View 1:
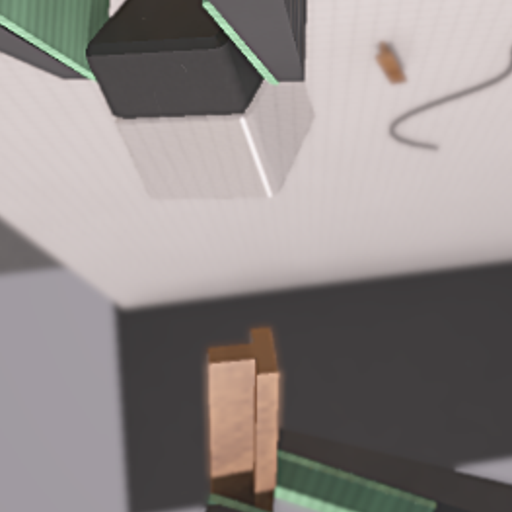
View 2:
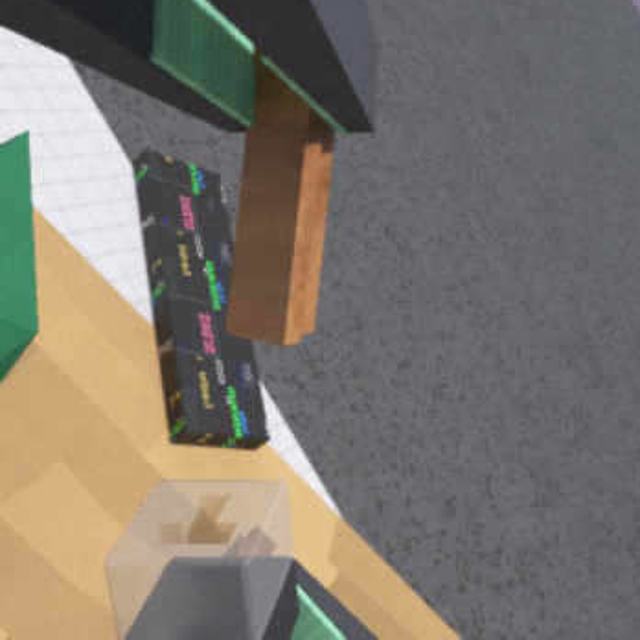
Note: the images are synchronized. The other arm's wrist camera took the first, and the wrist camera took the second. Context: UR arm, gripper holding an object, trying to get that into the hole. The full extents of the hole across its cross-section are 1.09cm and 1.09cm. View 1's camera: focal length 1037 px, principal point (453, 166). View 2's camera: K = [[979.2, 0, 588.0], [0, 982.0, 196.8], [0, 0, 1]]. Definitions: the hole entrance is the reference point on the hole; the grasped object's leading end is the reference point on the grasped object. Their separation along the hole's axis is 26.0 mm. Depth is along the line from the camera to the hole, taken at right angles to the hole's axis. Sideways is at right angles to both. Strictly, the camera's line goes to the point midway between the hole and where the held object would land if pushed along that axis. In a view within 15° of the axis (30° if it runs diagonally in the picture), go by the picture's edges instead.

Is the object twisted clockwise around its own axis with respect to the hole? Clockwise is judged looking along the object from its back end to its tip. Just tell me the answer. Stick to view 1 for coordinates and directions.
yes
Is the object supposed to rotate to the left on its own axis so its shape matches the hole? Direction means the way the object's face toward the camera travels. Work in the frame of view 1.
yes
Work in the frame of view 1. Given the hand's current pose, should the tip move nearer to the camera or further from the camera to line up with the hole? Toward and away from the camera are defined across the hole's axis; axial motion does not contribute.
further
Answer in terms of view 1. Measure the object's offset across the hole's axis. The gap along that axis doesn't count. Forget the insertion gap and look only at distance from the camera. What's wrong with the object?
Too close to the camera.
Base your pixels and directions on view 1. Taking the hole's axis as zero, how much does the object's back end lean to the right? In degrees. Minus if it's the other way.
-16.8
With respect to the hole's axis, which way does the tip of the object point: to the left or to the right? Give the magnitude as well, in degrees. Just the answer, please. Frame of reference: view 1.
right, 16.8 deg
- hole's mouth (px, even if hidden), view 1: (235, 156)
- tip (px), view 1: (241, 351)
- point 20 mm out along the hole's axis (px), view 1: (275, 261)
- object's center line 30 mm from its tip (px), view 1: (241, 487)
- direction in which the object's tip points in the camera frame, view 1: [0.12, -0.82, -0.55]
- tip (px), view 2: (279, 335)
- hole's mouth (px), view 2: (200, 518)
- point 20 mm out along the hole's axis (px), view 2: (182, 388)
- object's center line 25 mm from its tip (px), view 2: (299, 146)
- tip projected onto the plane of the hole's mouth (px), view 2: (296, 504)
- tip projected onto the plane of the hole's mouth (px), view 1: (182, 215)
